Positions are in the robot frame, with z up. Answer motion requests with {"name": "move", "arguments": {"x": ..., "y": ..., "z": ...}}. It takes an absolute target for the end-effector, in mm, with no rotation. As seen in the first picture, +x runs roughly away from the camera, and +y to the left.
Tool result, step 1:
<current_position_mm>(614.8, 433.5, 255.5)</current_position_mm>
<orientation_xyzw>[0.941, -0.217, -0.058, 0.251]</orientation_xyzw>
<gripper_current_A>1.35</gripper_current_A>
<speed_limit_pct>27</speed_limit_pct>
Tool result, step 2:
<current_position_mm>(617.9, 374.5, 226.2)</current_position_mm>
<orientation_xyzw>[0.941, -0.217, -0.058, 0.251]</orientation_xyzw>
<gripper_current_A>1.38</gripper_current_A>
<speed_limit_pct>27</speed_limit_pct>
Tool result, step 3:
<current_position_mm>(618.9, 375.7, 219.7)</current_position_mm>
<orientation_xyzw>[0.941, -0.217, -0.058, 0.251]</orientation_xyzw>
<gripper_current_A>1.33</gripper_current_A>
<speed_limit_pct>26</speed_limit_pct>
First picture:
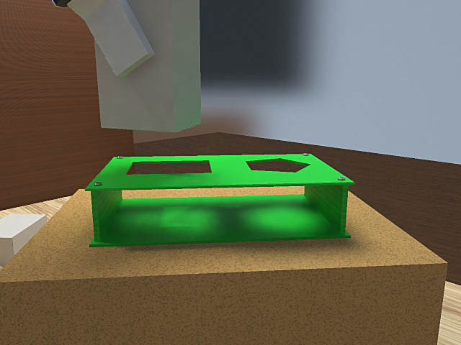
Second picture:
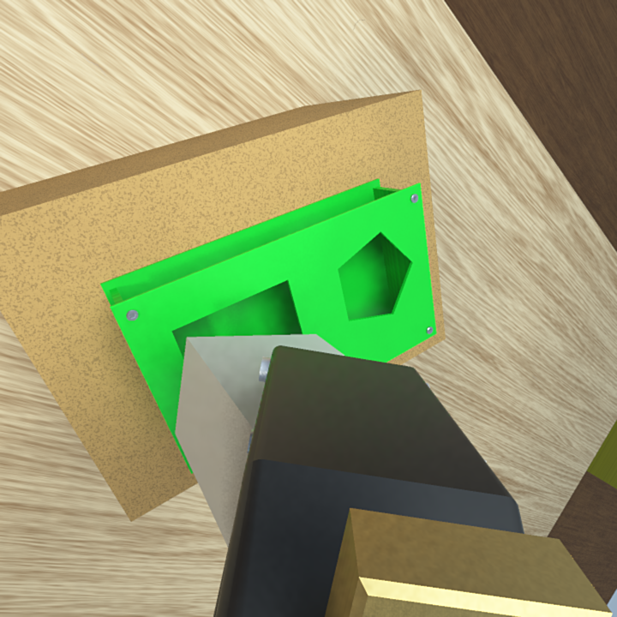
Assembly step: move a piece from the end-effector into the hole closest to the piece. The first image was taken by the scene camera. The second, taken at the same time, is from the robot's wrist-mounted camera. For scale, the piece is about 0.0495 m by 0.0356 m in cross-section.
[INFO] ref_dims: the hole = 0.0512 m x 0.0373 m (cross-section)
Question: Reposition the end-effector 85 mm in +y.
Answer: {"name": "move", "arguments": {"x": 618.9, "y": 460.7, "z": 219.7}}
